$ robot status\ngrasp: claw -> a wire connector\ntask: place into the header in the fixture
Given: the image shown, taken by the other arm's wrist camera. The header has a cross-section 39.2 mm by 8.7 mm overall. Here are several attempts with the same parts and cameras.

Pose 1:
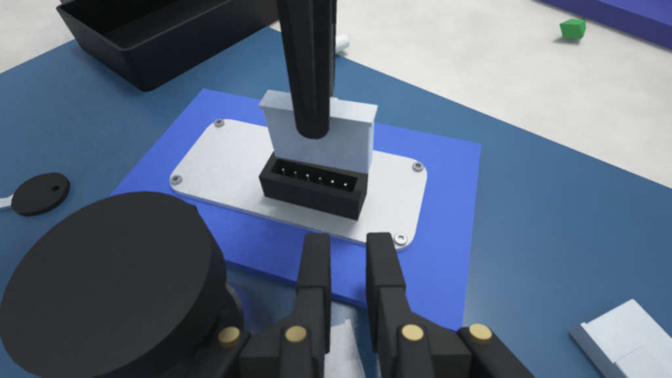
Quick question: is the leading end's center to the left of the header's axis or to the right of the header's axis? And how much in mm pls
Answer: 4.8 mm right
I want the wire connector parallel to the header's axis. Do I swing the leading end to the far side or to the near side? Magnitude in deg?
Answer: 0.7 degrees to the far side
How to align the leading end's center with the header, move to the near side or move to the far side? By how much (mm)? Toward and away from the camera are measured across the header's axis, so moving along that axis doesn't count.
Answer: 5.1 mm to the far side
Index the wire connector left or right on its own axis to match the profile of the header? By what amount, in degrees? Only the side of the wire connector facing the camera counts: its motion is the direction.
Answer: 1.8 degrees left

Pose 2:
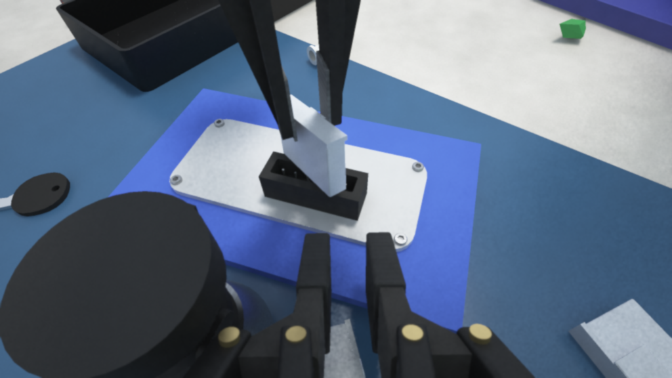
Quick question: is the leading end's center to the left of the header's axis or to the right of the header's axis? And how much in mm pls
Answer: 0.1 mm left
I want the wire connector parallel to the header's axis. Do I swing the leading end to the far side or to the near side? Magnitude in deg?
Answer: 10.6 degrees to the far side
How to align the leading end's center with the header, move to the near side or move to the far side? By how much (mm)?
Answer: 0.0 mm
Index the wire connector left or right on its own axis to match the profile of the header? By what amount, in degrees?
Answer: 36.3 degrees right
